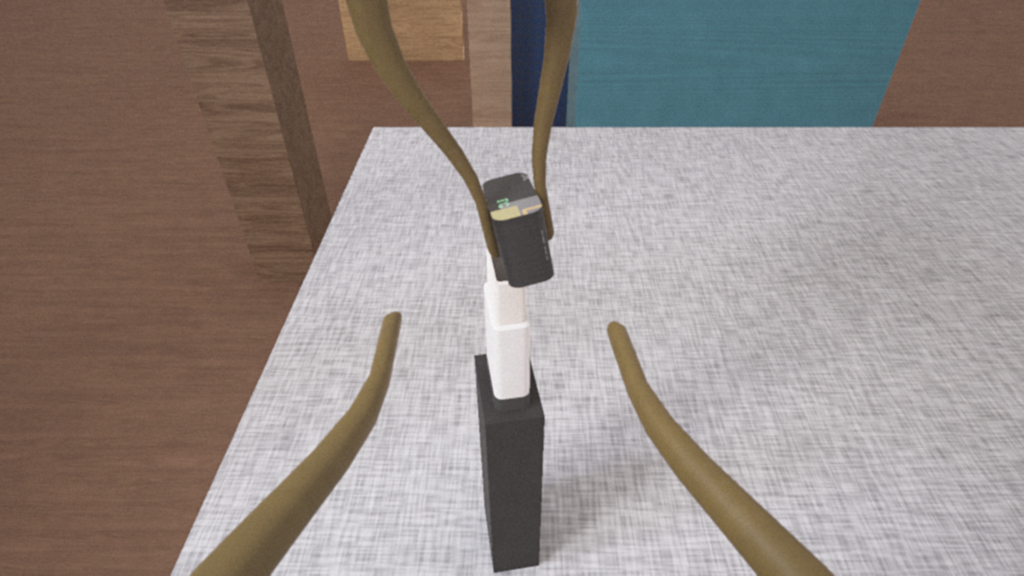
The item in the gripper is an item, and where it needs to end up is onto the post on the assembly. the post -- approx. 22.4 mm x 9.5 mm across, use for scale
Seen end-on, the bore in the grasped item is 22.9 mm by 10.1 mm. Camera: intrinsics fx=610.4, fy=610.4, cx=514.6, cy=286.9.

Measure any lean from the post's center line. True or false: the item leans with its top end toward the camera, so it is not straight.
False
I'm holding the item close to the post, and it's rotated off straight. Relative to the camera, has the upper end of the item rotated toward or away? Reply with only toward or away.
away
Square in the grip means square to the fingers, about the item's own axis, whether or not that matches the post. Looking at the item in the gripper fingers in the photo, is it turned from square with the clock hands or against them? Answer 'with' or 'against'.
with
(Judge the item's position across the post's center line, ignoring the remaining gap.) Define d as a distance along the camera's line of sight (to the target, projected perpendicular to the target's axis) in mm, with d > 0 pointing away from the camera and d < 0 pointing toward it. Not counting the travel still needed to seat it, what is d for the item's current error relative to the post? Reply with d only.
-3.0
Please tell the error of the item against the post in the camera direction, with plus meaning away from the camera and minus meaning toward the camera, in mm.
-3.0 mm
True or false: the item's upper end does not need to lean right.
false
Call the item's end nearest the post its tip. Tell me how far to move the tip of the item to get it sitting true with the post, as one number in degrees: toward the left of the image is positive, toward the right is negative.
10.5°
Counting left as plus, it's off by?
-6.1 mm
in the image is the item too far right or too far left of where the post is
too far right
